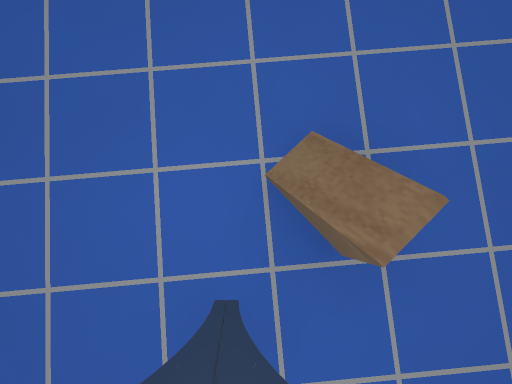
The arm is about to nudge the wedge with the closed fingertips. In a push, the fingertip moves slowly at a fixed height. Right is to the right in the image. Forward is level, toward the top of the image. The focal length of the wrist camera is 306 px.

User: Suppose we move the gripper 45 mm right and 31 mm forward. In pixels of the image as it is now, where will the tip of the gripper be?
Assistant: (343, 222)

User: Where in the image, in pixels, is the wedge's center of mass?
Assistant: (347, 201)

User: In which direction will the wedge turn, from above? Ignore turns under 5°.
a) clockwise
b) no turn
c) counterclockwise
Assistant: c
